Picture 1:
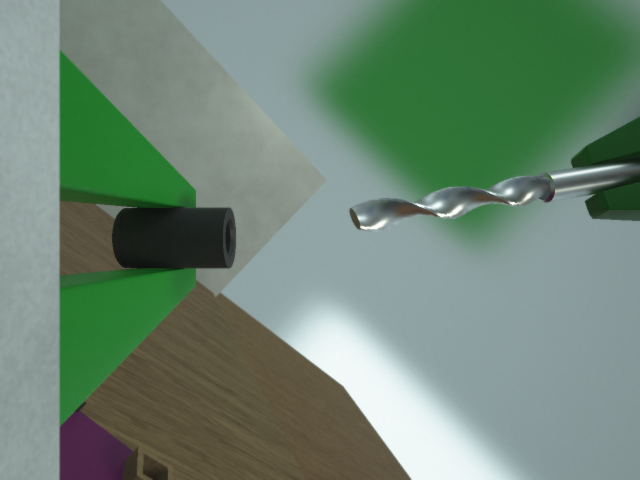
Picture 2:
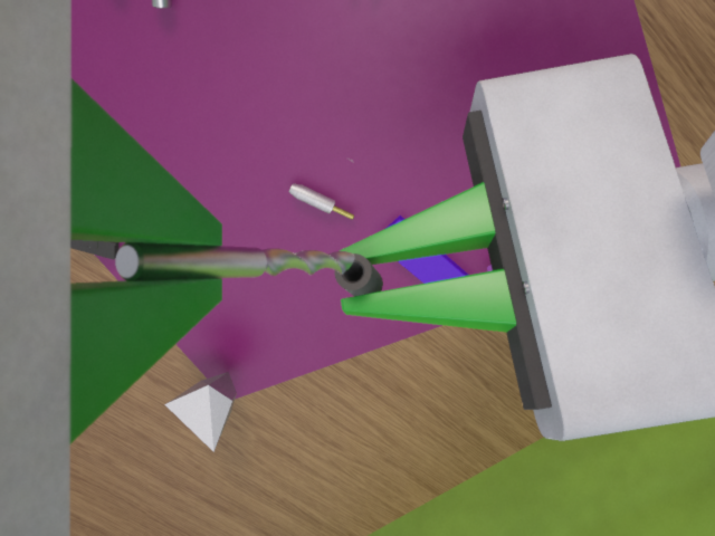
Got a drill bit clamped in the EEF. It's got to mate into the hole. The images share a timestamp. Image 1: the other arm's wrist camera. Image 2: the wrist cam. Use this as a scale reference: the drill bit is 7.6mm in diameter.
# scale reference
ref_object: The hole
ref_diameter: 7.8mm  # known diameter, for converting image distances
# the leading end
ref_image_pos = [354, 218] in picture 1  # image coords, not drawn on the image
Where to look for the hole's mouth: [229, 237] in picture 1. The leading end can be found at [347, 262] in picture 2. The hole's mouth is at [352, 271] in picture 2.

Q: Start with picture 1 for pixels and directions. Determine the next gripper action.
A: Swing the drill bit's back end 9 degrees toward the bottom of the picture and 16 degrees toward the viewer, pivoting on its leading end. Move the drill bit 4 mm toward the bottom of the picture and 4 mm away from the viewer. Then push it straight in.
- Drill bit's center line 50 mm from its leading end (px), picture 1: [542, 188]
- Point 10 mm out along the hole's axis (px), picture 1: [271, 237]
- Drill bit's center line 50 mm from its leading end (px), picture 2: [256, 262]
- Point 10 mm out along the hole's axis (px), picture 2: [346, 266]
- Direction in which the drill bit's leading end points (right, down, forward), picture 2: [0.45, 0.00, 0.89]
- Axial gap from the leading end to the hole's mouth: 30 mm
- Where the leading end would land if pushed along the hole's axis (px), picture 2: [365, 280]
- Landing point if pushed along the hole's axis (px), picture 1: [225, 219]
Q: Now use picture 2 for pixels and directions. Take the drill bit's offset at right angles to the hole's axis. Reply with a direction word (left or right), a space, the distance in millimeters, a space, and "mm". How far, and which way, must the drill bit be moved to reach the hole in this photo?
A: left 5 mm
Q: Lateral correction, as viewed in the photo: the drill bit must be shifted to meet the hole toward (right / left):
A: Left
